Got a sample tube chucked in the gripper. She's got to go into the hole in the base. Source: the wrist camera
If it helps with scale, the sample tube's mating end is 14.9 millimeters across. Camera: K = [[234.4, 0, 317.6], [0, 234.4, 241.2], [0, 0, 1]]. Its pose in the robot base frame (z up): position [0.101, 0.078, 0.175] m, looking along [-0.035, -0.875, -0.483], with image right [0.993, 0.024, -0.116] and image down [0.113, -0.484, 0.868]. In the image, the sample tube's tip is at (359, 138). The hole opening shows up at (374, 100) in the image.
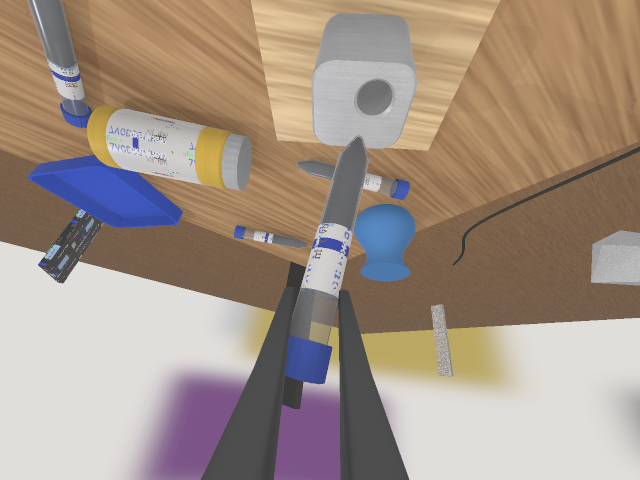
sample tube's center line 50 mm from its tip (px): (337, 223)
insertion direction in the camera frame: [0.12, -0.87, 0.48]
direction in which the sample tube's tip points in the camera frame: [0.25, -0.90, 0.36]
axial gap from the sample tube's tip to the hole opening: 12.0 mm
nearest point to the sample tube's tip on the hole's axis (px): (374, 115)
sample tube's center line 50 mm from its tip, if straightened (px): (355, 218)

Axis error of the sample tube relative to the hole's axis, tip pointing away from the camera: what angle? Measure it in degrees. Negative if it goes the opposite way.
-5

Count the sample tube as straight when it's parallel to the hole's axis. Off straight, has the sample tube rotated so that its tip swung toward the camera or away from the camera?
Toward the camera

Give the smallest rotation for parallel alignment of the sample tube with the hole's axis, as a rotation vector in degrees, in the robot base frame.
[-7, 8, 0]

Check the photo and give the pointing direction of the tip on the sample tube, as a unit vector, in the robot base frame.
[0.14, 0.12, -0.98]

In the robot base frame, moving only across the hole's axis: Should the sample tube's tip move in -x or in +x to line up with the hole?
+x

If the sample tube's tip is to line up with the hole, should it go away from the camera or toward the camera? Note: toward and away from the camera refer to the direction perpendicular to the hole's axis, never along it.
toward

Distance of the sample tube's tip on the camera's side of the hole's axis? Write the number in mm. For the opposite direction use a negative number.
-11.4

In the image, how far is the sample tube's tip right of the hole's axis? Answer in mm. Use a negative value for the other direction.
-6.9

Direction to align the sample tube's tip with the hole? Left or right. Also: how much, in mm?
right, 6.9 mm

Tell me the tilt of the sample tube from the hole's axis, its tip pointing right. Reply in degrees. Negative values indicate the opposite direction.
9
